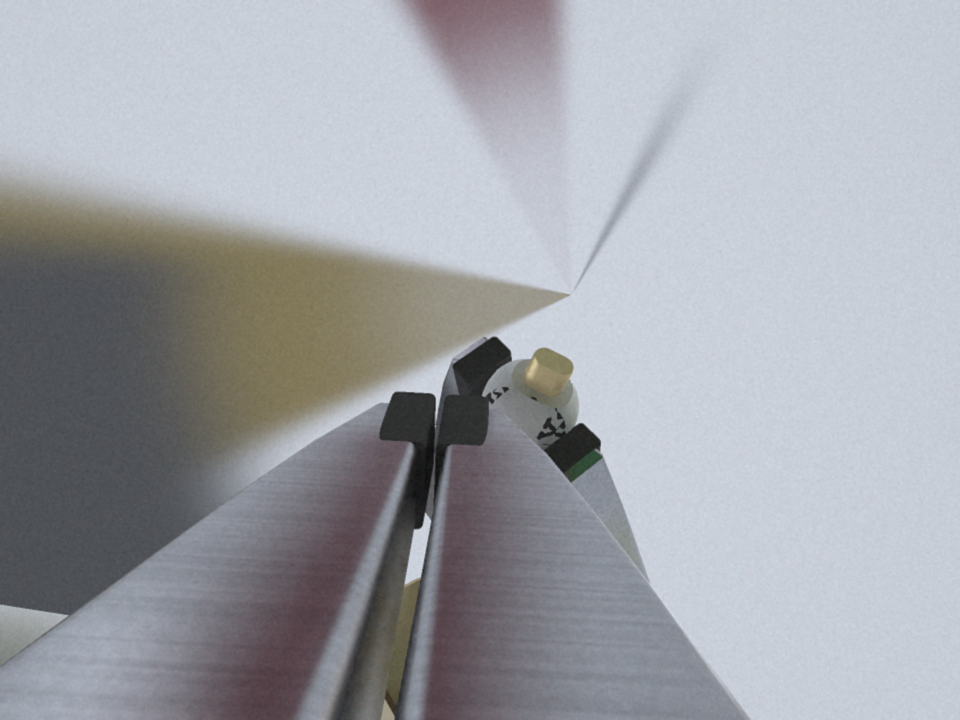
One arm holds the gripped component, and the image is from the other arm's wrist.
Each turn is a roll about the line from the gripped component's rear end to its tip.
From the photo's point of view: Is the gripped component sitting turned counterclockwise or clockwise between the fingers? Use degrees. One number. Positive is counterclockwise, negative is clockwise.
29
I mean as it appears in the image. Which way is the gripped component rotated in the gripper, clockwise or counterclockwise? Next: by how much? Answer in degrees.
counterclockwise, 29°
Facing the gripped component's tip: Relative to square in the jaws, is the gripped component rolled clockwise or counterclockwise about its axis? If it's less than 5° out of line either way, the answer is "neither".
counterclockwise
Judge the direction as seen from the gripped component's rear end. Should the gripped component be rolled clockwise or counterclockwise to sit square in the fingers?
counterclockwise
